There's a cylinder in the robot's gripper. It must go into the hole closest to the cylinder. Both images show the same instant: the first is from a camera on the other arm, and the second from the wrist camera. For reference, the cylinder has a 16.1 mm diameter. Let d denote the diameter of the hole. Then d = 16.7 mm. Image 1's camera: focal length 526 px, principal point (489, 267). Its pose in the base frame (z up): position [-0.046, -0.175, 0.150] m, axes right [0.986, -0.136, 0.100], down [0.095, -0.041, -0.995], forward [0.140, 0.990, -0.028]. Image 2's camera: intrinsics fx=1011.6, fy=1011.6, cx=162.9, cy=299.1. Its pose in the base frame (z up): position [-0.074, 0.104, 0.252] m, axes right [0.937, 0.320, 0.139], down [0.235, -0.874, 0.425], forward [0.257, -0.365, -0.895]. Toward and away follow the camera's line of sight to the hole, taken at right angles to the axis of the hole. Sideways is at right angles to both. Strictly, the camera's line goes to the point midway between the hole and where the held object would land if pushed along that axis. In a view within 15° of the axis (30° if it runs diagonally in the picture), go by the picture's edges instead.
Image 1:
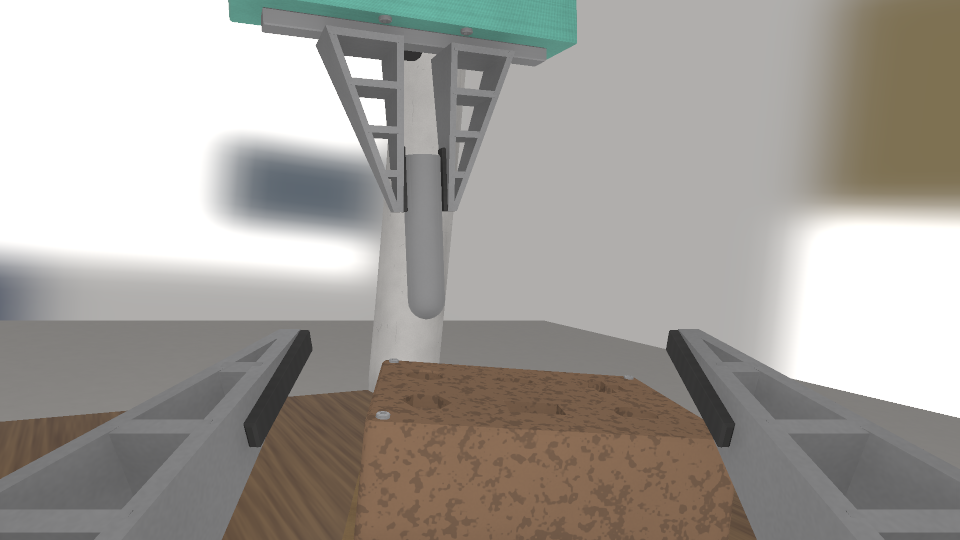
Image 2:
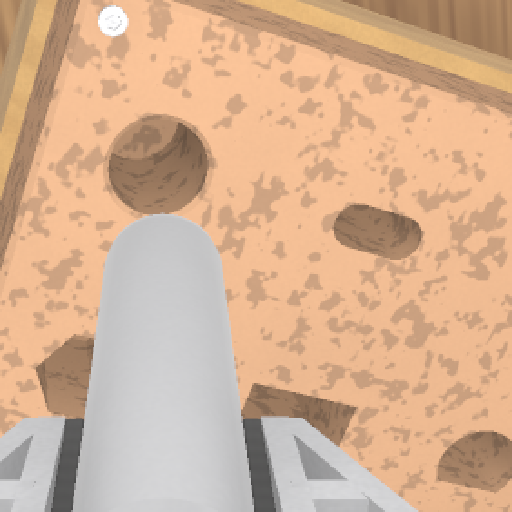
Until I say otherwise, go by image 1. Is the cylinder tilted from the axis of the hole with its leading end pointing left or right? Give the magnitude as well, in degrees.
8° right

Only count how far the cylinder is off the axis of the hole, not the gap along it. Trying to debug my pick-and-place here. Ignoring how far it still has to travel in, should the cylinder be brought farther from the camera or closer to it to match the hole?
Farther

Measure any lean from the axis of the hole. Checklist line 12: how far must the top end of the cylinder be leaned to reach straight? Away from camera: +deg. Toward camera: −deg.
3°

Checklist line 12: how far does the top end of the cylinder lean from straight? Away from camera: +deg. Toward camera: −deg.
-3°

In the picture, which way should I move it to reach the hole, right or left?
right

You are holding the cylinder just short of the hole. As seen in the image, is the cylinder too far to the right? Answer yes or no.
No
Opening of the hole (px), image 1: (424, 374)
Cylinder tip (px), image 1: (427, 318)
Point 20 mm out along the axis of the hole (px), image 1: (429, 330)
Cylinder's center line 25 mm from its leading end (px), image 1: (425, 261)
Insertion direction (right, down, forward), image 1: [-0.10, 0.99, 0.03]
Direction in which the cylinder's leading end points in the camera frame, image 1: [0.03, 1.00, 0.09]
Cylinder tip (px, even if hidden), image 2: (163, 250)
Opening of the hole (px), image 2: (159, 169)
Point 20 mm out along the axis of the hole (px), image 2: (177, 211)
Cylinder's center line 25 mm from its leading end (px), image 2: (163, 329)
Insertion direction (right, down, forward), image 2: [-0.14, -0.42, 0.89]
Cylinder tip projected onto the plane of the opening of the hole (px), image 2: (141, 191)
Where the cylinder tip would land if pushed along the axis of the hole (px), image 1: (421, 376)

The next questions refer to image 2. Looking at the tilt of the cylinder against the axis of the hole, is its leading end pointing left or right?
Right

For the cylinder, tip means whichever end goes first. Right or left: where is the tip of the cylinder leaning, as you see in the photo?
right
